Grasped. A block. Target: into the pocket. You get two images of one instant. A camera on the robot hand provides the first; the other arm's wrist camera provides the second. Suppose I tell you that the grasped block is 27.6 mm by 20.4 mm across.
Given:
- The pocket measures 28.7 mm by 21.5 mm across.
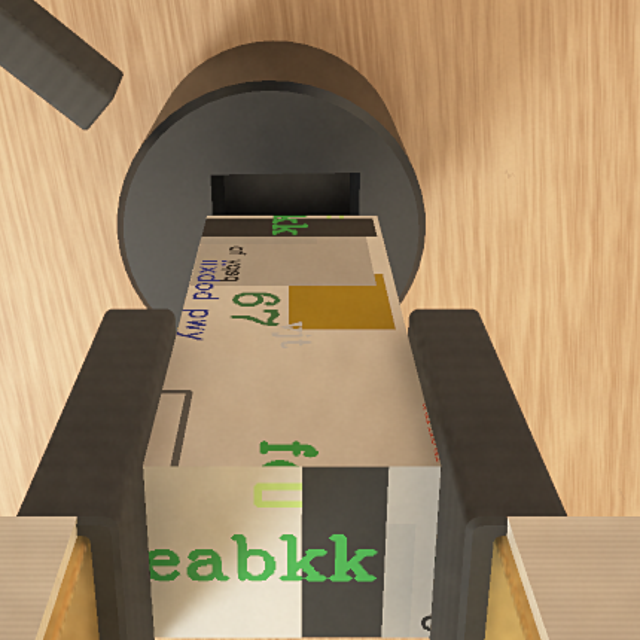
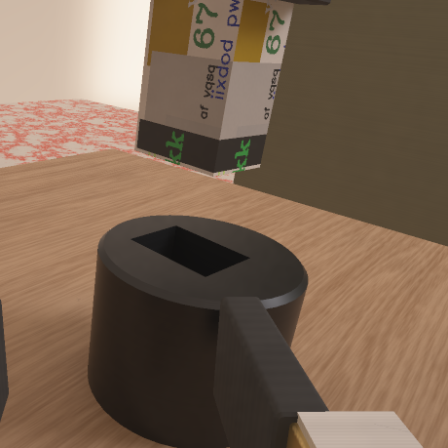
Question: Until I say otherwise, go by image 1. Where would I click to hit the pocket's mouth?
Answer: (286, 225)
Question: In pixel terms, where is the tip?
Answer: (292, 273)
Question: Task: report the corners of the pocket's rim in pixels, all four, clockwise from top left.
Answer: (210, 174), (360, 172), (358, 275), (215, 277)
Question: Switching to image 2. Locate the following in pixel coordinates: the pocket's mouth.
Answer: (189, 248)
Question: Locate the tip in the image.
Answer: (195, 158)
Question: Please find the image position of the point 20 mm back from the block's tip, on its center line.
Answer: (207, 82)
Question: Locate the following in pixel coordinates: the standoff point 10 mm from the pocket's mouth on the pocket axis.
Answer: (194, 217)
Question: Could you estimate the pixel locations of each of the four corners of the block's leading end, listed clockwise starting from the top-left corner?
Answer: (134, 150), (182, 144), (259, 167), (213, 176)
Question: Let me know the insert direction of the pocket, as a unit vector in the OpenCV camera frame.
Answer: [-0.09, 0.92, 0.39]
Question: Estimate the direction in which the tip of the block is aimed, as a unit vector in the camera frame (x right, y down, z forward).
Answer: [-0.09, 0.92, 0.39]
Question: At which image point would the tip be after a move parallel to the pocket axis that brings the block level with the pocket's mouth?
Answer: (181, 248)
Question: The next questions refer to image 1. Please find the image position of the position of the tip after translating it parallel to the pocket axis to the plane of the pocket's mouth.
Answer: (292, 215)
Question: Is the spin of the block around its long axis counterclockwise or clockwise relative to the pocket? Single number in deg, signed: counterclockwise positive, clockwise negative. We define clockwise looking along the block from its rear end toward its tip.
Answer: -1
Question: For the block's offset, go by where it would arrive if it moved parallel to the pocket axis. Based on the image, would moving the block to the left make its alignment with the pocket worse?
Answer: No
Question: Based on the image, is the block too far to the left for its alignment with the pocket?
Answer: No
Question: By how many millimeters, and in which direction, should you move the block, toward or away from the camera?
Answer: 2.1 mm away from the camera
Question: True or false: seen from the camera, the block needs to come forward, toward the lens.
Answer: False
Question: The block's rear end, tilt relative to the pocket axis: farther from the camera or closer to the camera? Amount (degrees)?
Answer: 0 deg
